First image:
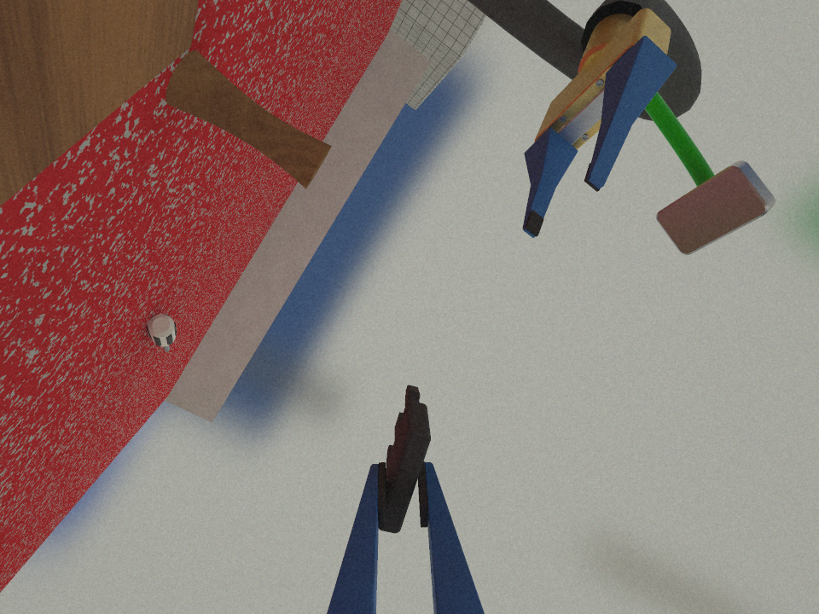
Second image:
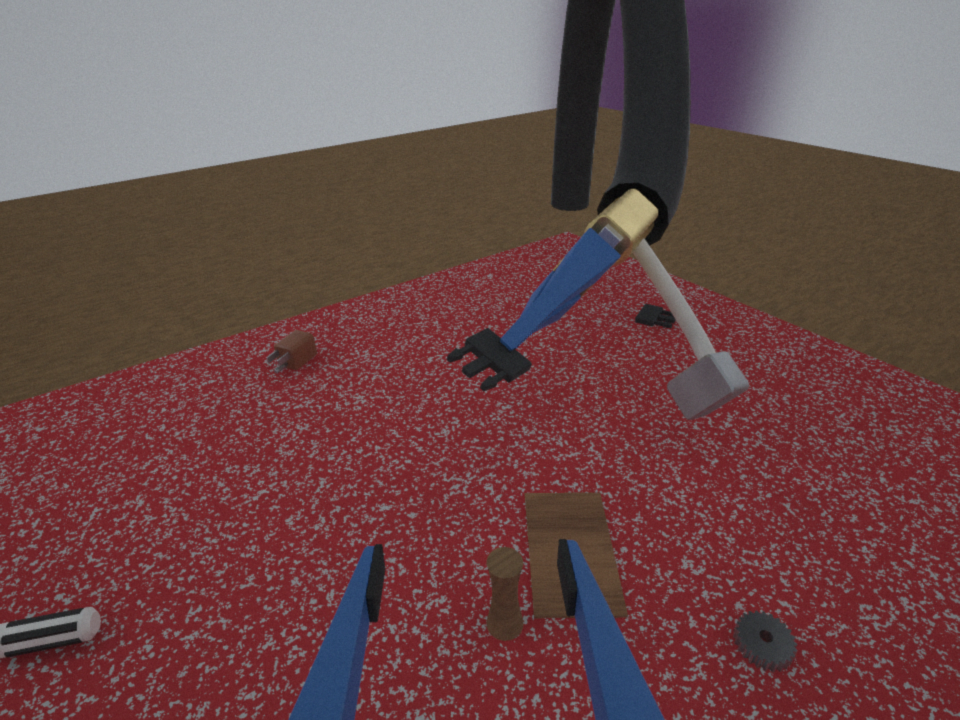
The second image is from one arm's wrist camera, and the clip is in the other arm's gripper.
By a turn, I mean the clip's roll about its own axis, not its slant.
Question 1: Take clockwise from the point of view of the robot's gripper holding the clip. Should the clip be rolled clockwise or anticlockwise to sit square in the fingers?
Anticlockwise
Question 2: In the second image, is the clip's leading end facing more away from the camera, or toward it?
Toward
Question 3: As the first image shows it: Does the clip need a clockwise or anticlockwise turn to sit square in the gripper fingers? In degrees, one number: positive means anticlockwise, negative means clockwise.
+17
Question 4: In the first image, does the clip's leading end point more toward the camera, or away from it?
Away
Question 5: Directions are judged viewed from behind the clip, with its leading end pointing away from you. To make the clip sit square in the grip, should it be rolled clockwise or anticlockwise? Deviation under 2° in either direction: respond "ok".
Anticlockwise
